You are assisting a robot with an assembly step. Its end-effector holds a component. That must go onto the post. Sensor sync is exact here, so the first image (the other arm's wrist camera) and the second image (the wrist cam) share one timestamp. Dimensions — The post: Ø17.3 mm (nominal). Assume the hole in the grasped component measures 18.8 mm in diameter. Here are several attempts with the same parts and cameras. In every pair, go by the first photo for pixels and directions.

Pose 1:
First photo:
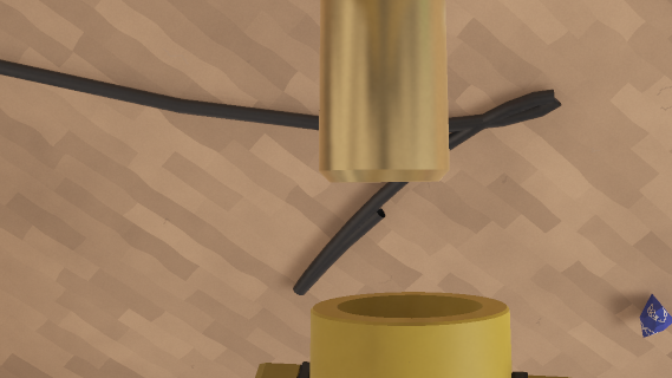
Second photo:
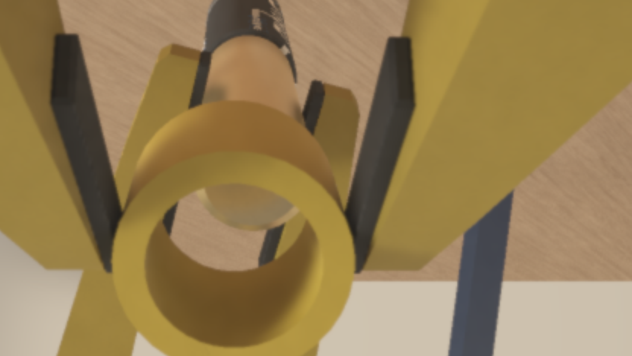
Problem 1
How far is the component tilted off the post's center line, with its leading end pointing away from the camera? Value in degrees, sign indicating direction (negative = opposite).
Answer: 0

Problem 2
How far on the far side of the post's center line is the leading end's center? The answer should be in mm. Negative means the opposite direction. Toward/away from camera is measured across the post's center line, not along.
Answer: 1.2

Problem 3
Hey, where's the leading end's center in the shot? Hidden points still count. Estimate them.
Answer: (409, 305)

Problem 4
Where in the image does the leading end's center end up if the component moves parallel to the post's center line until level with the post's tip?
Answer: (408, 181)

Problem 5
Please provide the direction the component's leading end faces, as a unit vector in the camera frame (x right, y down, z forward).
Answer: [-0.01, -0.98, 0.19]

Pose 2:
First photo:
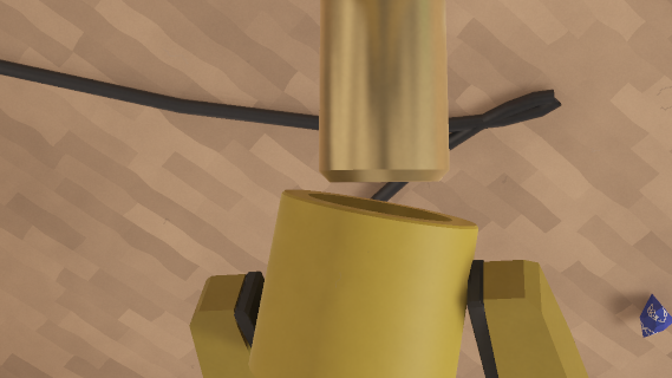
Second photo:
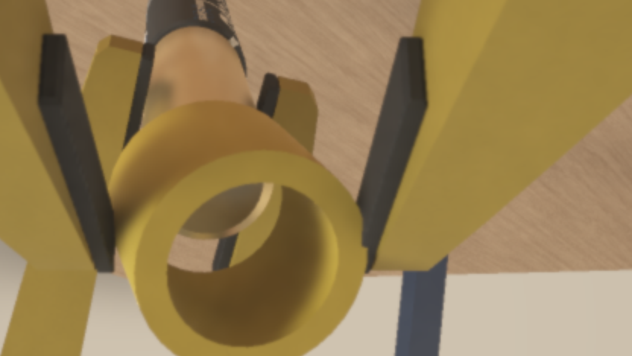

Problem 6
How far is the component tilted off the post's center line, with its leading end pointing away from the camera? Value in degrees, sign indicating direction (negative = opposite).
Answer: -2

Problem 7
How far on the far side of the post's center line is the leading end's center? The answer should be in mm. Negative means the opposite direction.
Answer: -1.7

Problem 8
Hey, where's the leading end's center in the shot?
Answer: (380, 206)

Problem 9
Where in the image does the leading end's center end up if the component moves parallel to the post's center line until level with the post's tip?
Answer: (380, 181)

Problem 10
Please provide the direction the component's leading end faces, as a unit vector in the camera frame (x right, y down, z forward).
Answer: [0.17, -0.97, 0.15]

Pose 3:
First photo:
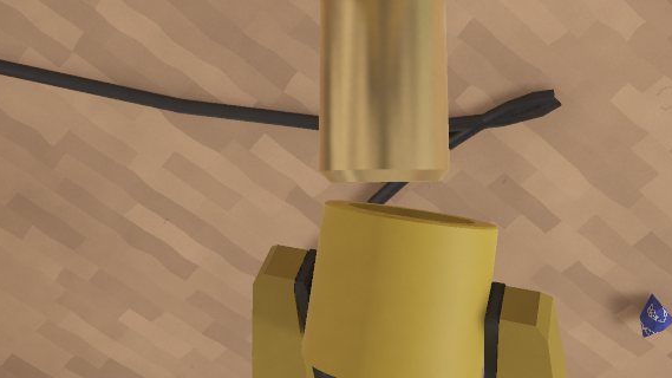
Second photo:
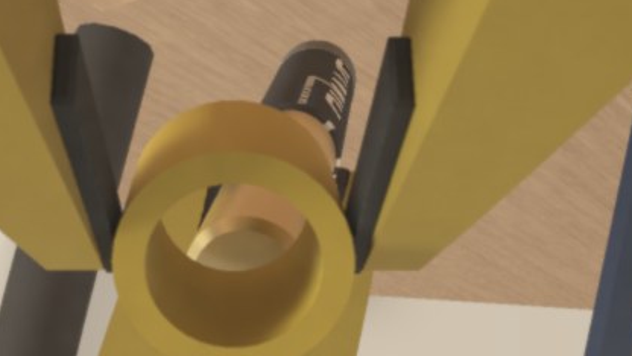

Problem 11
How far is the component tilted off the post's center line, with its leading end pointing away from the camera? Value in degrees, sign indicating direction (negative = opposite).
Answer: -2

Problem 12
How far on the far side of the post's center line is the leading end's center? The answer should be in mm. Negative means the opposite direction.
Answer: 12.0

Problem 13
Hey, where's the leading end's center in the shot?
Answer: (410, 213)

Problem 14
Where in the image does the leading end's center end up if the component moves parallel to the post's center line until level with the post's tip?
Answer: (410, 182)

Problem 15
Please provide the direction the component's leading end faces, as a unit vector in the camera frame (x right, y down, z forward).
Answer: [0.14, -0.98, 0.16]

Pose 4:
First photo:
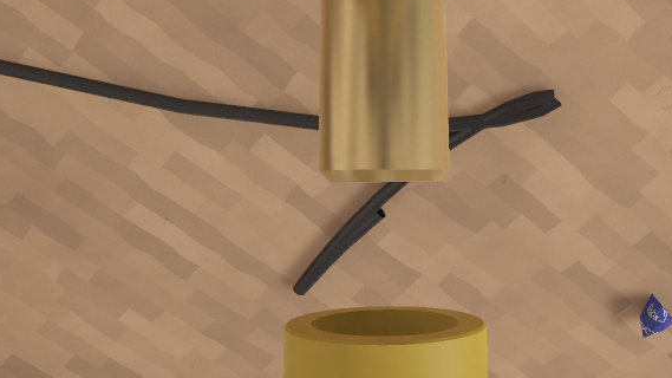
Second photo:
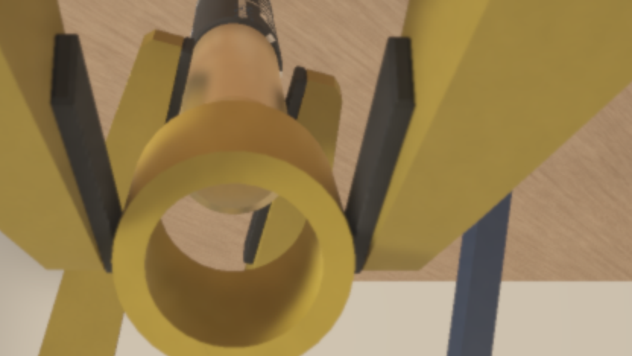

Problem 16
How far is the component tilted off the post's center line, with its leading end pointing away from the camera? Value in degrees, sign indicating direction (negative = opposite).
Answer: 0

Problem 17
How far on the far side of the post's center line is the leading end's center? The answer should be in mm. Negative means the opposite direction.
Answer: 0.0

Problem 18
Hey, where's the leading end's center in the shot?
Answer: (385, 321)

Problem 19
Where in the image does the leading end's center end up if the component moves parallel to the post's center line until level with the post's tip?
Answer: (384, 181)

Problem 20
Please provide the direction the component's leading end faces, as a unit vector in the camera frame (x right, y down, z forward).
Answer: [-0.01, -0.98, 0.19]
